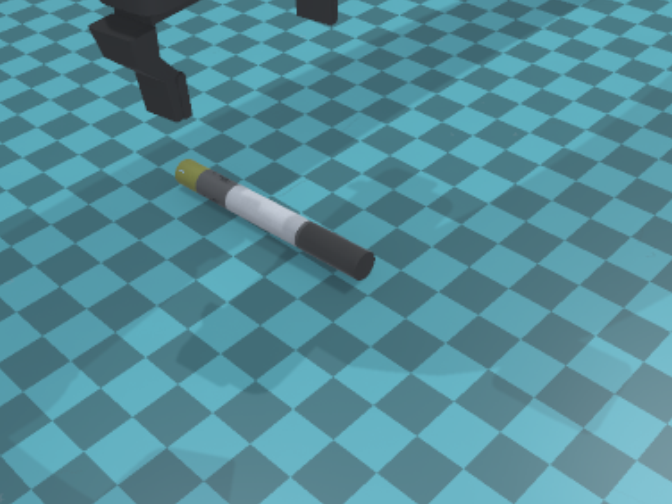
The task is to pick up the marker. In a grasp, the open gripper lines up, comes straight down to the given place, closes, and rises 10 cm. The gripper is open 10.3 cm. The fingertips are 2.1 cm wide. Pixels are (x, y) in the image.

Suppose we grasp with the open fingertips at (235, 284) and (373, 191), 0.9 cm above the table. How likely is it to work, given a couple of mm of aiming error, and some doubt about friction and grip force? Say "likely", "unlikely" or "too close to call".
too close to call
